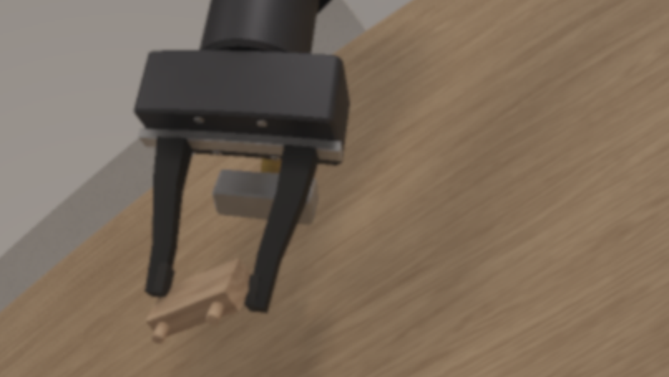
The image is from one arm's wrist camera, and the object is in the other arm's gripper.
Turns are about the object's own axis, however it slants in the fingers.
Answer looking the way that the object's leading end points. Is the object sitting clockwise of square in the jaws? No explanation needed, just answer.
Yes

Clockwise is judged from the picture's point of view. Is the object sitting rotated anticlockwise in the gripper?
Yes

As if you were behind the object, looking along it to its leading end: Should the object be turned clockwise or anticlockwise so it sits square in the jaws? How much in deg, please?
Anticlockwise, 30.2°

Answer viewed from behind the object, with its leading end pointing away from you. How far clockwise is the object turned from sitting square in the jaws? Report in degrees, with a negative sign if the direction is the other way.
30.2
